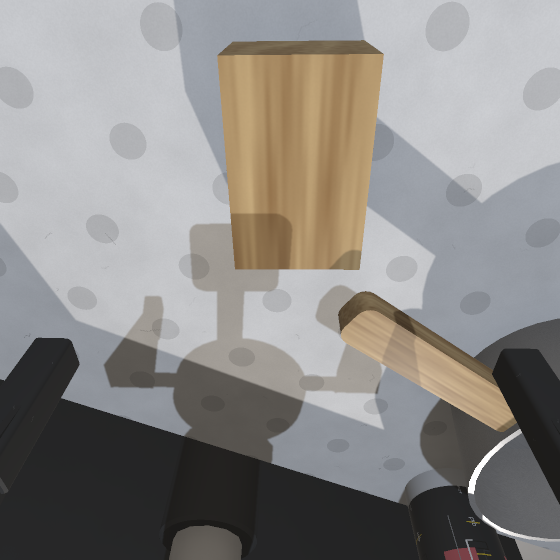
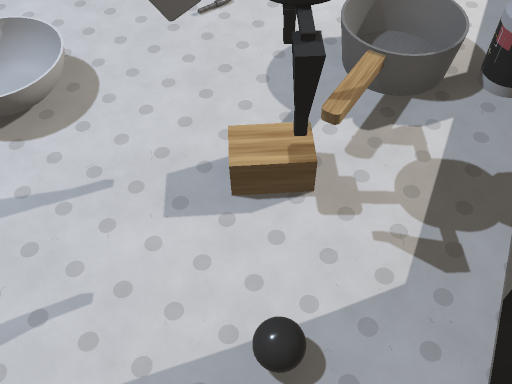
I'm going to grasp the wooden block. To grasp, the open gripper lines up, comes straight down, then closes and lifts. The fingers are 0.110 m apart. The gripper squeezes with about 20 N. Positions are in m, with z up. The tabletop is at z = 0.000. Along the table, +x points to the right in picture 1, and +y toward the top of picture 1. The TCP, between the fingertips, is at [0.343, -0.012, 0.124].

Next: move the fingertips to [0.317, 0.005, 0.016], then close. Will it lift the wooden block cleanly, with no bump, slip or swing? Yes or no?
No
